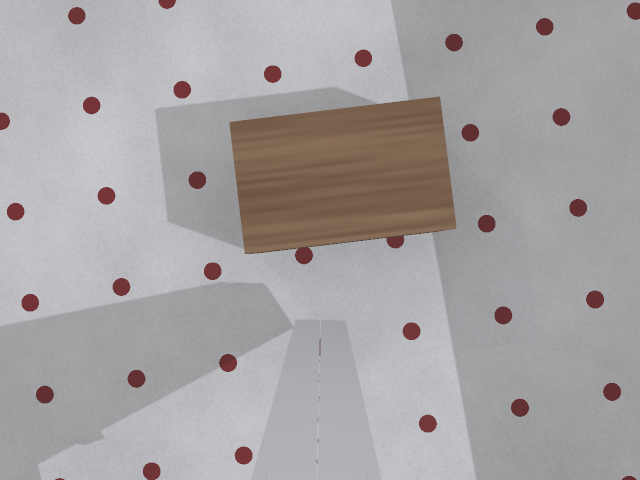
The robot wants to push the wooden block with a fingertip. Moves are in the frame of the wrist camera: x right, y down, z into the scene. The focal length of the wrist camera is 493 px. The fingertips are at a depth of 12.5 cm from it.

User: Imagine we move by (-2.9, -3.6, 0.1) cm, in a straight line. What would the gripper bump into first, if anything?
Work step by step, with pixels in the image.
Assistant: Path of the gripper's tip: (320, 332) to (205, 188)
Height above the table: 1.4 cm to 1.4 cm
After 2.0 cm, a finger hits the wooden block at (246, 253).
Answer: The wooden block

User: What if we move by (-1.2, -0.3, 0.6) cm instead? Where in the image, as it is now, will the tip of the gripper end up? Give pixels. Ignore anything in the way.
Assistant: (276, 318)

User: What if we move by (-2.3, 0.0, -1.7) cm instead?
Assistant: (214, 347)

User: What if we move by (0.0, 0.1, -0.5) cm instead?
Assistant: (320, 339)
